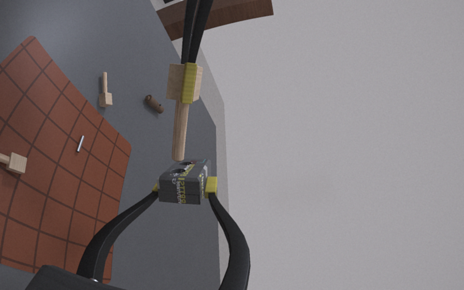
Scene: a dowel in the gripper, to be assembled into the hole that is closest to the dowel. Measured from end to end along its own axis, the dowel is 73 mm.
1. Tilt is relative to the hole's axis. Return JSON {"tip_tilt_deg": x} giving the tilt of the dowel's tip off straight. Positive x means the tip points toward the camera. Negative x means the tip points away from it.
{"tip_tilt_deg": -10}
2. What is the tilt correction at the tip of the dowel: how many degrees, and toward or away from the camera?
10° toward the camera
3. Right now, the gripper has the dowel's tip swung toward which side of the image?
Left
